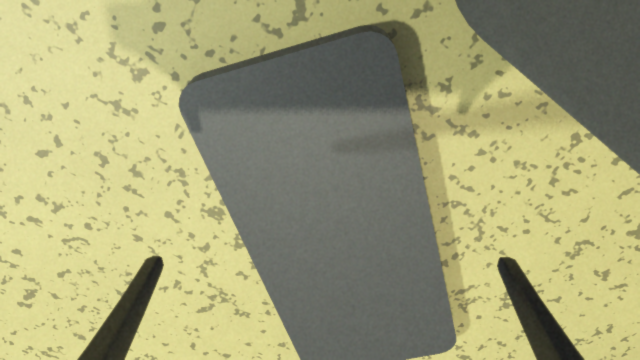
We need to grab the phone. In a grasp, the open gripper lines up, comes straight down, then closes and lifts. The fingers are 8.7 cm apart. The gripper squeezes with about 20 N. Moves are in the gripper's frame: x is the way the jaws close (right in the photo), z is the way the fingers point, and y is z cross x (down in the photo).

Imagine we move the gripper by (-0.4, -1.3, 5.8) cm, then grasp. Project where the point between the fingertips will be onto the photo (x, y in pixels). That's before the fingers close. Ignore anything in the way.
(317, 124)

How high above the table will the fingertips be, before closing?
0.5 cm

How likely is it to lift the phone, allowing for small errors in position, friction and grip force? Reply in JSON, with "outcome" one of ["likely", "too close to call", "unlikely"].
{"outcome": "too close to call"}

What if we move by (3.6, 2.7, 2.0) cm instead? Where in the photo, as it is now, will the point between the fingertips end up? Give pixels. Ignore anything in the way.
(439, 285)

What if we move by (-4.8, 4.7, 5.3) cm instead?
(213, 262)

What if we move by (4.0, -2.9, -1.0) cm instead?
(520, 188)
